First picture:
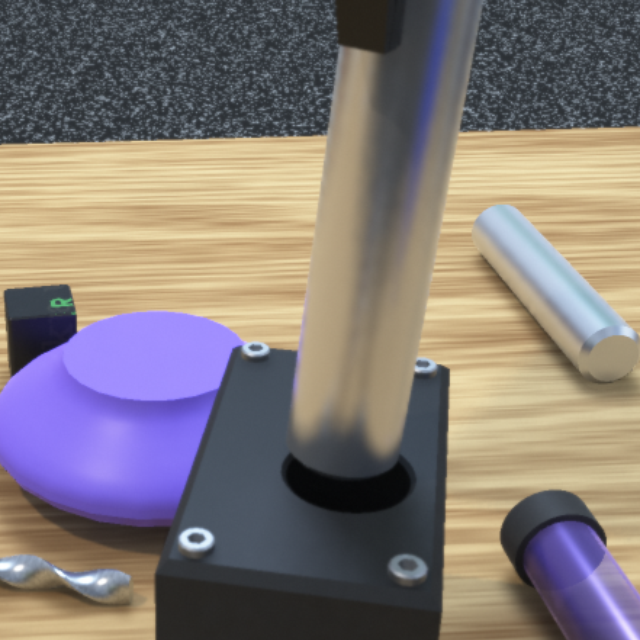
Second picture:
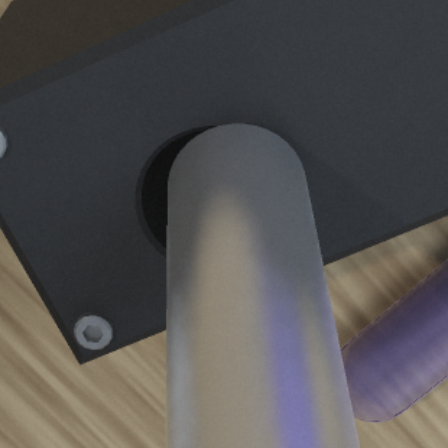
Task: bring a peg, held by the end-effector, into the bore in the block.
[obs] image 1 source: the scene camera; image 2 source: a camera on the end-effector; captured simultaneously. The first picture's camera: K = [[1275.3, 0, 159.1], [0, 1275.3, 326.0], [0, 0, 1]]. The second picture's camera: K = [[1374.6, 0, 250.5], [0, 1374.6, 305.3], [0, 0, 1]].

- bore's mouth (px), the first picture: (348, 473)
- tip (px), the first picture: (340, 455)
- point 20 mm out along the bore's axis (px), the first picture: (355, 371)
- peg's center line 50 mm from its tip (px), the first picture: (384, 184)
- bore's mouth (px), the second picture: (214, 202)
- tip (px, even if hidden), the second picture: (236, 182)
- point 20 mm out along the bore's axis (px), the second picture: (210, 260)
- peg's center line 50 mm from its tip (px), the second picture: (254, 373)
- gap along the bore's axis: 0.8 mm
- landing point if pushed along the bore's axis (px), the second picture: (236, 180)
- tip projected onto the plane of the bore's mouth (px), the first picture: (340, 459)
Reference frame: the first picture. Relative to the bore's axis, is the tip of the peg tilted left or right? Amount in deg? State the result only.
left, 4 degrees
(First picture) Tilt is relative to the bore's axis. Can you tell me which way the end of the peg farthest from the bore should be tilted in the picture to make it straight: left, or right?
Left
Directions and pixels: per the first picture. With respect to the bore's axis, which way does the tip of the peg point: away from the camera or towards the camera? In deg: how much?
towards, 1 degree
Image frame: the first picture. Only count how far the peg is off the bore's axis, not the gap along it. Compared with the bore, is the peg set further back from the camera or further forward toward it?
Further back
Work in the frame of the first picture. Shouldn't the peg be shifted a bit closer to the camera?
Yes
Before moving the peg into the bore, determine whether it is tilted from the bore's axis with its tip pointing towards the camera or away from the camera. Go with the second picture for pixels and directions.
towards
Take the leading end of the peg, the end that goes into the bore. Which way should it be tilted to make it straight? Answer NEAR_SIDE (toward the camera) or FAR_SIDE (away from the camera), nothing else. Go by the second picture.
FAR_SIDE
